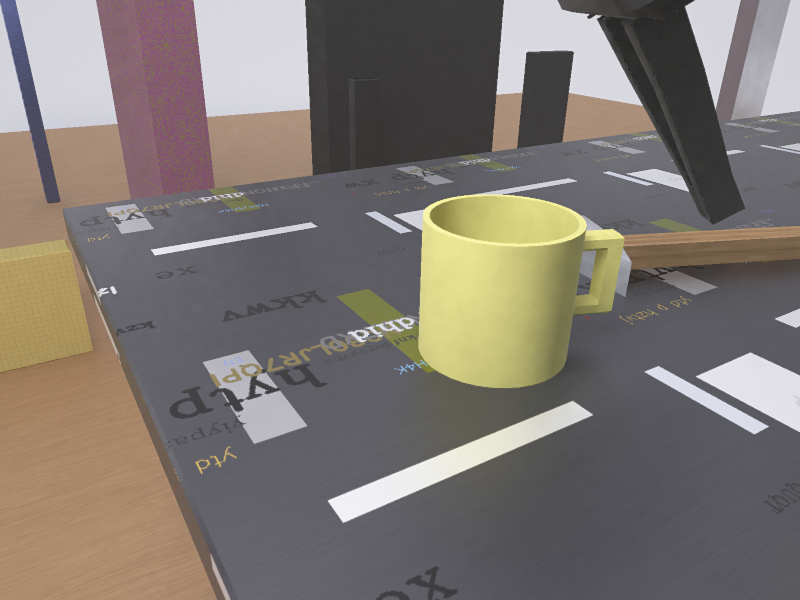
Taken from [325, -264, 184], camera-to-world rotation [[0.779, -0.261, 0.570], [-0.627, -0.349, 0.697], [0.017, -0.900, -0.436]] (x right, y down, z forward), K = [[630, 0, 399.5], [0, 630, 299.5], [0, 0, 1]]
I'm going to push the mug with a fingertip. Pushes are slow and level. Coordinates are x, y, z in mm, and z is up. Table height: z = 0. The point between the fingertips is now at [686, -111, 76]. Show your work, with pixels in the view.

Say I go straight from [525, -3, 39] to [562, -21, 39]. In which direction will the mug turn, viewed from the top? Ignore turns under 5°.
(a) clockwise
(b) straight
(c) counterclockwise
Center of mass: [505, 295]
Path: [380, 277] to [450, 272]
Looking along the push, its line passes 23 mm left of the center of mass.
Pushing on the left turns it clockwise.
Answer: a
